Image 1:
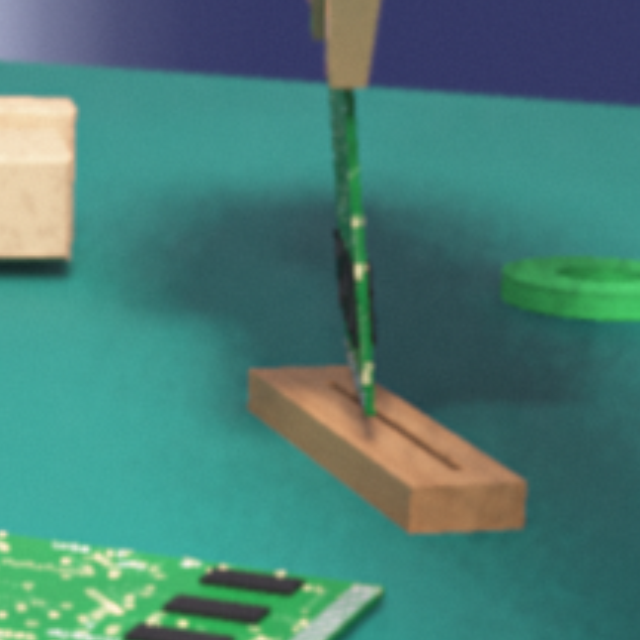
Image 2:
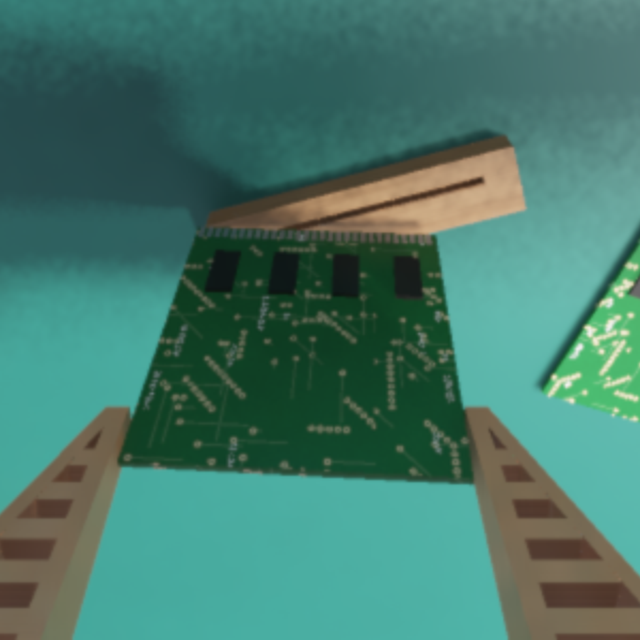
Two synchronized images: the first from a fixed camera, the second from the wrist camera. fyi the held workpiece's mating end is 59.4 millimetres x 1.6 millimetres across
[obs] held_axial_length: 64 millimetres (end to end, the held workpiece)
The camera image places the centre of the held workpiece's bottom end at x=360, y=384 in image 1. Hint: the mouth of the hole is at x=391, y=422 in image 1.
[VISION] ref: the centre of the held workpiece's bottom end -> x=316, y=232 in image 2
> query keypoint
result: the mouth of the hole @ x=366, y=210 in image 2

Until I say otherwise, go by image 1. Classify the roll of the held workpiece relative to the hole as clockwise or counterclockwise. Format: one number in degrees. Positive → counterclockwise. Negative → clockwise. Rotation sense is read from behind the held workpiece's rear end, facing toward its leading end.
-17
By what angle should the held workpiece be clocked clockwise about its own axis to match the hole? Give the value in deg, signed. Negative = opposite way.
-17
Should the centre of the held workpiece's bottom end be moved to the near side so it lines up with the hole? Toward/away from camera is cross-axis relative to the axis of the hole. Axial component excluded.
Yes
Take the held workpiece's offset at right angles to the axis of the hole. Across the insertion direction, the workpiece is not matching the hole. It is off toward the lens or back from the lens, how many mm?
Back from the lens, 12.3 mm.
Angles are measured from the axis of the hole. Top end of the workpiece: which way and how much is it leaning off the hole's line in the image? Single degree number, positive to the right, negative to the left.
-6°
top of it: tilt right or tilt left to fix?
right
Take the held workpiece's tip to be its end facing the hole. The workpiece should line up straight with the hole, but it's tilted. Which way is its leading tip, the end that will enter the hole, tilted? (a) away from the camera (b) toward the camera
b
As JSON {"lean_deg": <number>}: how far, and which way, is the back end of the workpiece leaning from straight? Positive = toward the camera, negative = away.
{"lean_deg": -3}
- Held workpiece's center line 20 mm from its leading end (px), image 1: x=352, y=263
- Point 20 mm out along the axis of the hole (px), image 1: x=397, y=299
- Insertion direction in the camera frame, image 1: [-0.03, 0.97, 0.23]
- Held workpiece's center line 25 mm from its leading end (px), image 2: x=309, y=304
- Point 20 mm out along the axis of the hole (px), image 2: x=372, y=255
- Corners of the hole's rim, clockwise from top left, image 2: x=255, y=235, x=480, y=177, x=481, y=184, x=257, y=241
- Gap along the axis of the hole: 3.3 mm
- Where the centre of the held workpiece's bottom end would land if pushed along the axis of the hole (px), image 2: x=316, y=225
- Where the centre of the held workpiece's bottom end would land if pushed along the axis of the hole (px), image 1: x=359, y=403
